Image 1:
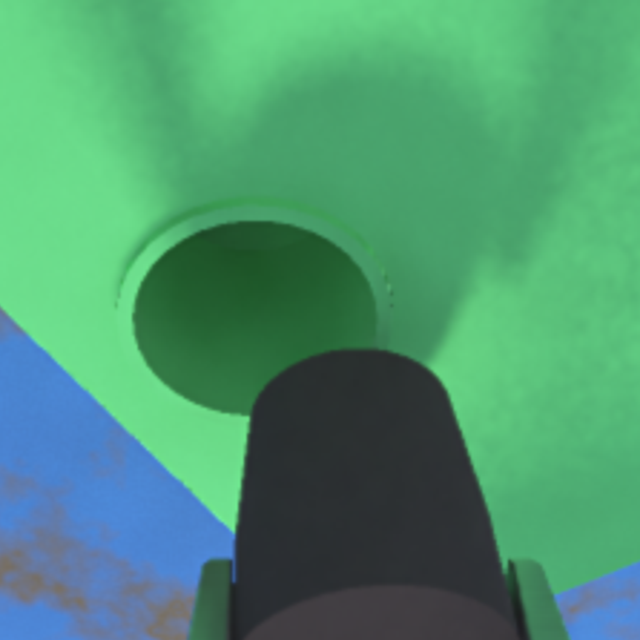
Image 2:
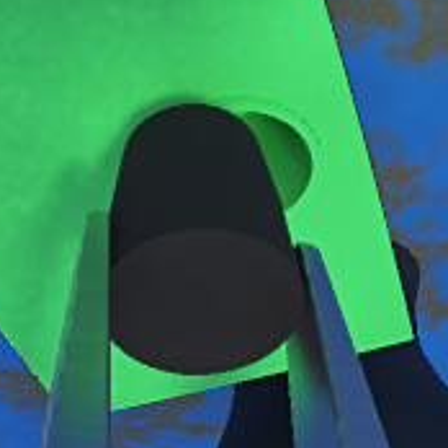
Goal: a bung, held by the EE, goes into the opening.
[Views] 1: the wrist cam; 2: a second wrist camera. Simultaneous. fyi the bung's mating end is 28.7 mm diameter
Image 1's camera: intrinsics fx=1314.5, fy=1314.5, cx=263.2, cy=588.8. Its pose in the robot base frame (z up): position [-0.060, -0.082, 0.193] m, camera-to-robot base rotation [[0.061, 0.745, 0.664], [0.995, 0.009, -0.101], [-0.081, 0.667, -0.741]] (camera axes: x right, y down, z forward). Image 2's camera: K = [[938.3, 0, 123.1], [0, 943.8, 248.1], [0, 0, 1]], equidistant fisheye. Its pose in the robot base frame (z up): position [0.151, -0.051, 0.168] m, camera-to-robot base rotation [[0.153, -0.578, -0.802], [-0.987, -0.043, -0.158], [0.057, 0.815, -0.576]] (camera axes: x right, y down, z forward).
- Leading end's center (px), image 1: (350, 423)
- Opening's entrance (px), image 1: (254, 325)
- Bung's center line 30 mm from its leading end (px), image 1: (371, 628)
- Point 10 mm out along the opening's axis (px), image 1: (255, 380)
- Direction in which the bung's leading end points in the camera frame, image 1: [-0.04, -0.81, 0.59]
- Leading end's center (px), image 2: (191, 162)
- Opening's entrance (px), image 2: (236, 172)
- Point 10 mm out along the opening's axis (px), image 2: (240, 208)
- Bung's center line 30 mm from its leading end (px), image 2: (200, 281)
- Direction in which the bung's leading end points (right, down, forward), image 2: [0.01, -0.67, 0.74]
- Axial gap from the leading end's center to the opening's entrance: 9 mm
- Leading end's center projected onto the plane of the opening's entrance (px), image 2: (189, 130)
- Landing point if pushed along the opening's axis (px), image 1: (346, 374)
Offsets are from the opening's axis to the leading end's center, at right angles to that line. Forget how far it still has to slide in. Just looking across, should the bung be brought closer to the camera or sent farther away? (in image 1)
closer
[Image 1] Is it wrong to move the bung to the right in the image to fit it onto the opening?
Yes
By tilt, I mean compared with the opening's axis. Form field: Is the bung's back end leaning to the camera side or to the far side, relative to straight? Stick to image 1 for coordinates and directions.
The back end leans 3.8° to the far side.
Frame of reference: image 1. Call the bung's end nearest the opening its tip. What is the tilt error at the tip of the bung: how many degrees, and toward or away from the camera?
3.8° toward the camera
